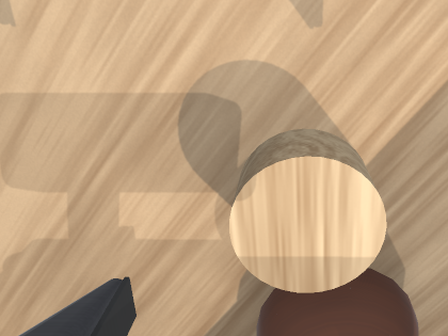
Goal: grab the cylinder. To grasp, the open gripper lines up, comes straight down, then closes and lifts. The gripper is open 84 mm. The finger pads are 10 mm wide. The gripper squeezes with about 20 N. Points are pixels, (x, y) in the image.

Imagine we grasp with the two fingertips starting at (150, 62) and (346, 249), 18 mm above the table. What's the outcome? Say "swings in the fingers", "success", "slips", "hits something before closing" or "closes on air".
hits something before closing
